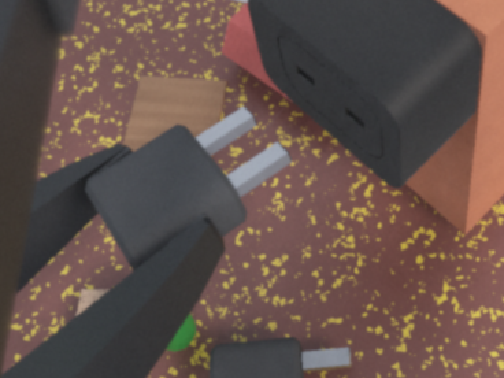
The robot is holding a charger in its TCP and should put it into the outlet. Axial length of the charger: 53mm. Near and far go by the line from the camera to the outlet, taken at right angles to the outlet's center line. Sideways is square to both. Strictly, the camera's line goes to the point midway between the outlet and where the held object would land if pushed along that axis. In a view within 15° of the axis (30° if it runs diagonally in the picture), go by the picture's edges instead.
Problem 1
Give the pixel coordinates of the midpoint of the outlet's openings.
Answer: (329, 97)
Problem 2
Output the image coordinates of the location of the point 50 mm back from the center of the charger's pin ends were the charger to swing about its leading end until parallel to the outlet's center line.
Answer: (135, 250)
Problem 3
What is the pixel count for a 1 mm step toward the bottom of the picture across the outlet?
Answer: 3.2
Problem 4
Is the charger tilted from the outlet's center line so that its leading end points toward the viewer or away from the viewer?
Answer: toward
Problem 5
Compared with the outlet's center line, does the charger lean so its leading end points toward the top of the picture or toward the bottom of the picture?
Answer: down
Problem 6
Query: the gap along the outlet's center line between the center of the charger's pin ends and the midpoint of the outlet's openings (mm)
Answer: 22 mm
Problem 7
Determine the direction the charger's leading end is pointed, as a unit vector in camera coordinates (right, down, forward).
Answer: [0.80, -0.50, 0.33]
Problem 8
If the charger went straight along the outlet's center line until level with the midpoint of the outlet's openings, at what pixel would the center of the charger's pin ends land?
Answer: (321, 85)
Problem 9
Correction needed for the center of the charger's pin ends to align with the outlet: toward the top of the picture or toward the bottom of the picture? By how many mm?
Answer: down, 5 mm
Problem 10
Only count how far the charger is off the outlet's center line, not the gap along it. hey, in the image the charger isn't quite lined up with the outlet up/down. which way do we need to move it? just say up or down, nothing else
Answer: down
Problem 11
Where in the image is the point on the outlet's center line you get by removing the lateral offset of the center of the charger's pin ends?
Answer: (277, 145)
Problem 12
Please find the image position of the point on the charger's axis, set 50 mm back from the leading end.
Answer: (121, 230)
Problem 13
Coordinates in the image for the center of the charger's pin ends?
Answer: (268, 132)
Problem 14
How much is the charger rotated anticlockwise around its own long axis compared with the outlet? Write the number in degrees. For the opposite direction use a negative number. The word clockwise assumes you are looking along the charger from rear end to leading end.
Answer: +21
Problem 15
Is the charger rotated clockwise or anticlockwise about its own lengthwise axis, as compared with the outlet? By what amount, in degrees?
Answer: anticlockwise, 21°
